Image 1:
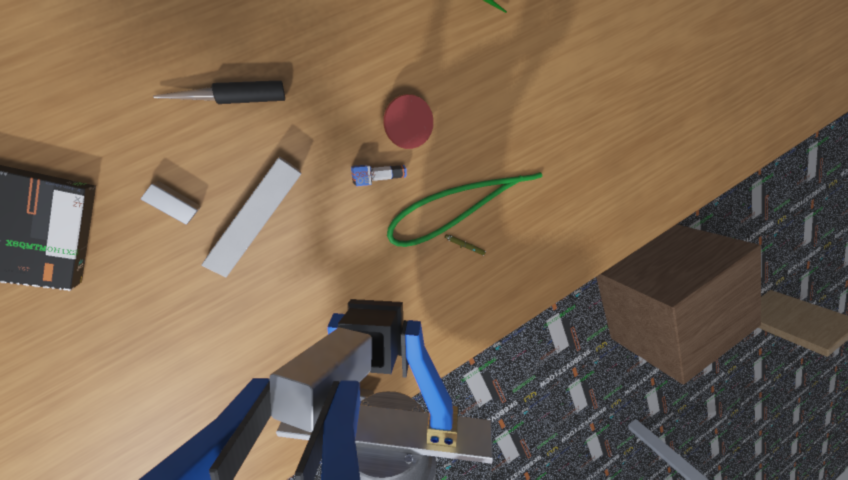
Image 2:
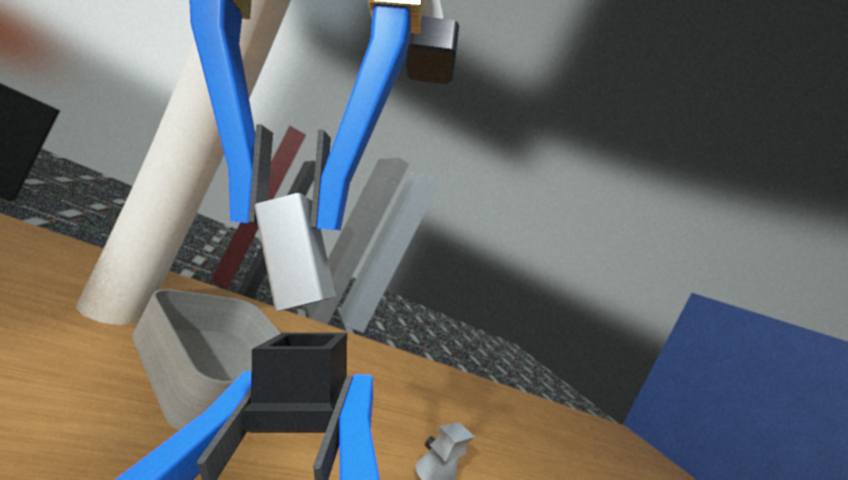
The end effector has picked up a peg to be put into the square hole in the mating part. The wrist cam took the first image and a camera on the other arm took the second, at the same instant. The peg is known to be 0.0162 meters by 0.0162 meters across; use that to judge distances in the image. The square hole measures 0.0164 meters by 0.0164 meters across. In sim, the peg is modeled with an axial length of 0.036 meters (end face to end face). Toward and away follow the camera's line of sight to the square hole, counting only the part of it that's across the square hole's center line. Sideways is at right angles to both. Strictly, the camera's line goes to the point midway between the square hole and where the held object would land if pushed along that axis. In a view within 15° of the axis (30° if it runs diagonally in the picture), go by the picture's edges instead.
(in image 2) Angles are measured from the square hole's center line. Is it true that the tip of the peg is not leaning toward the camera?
No
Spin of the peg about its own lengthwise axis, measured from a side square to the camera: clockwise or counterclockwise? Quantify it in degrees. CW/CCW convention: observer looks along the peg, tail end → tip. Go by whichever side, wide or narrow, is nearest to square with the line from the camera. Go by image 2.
Clockwise, 21°
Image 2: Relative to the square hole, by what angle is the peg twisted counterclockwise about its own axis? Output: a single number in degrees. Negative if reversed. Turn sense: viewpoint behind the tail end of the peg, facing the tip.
-2
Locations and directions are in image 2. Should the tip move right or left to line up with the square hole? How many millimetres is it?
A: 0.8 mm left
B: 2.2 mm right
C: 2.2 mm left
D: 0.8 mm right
A
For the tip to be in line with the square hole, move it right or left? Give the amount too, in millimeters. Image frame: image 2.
Left, 0.8 mm
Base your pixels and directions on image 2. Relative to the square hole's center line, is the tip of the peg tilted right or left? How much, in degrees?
Right, 12°
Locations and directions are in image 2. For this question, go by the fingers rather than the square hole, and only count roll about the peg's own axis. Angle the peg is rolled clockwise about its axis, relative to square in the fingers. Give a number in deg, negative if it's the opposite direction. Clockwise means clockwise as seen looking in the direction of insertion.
3
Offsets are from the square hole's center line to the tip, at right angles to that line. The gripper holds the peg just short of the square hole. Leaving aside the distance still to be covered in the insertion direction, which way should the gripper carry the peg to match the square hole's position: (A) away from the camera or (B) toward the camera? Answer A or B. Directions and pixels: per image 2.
B
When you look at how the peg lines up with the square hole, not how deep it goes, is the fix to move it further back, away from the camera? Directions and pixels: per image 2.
No
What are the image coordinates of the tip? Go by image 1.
(353, 349)
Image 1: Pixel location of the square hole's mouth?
(364, 349)
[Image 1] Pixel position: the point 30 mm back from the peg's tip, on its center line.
(303, 391)
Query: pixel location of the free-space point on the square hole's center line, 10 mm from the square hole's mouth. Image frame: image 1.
(357, 362)
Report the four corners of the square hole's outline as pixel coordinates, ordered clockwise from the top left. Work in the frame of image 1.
(345, 330), (382, 333), (383, 367), (347, 364)
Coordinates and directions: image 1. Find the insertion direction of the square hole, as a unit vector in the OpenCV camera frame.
[0.12, -0.24, 0.96]
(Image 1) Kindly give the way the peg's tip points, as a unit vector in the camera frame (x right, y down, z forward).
[0.36, -0.17, 0.92]
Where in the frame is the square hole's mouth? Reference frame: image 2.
(304, 339)
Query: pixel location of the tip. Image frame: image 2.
(307, 304)
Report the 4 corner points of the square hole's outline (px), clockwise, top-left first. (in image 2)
(267, 346), (288, 334), (335, 334), (322, 346)
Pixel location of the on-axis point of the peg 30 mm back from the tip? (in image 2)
(289, 220)
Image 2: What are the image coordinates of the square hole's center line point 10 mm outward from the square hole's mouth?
(304, 308)
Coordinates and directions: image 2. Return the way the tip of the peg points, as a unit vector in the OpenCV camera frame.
[0.24, 0.97, -0.10]
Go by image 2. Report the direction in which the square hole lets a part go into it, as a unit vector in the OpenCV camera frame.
[0.00, 1.00, -0.05]
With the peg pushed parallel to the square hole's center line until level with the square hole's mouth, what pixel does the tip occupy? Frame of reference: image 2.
(307, 335)
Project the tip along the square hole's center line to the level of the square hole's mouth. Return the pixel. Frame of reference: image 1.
(361, 335)
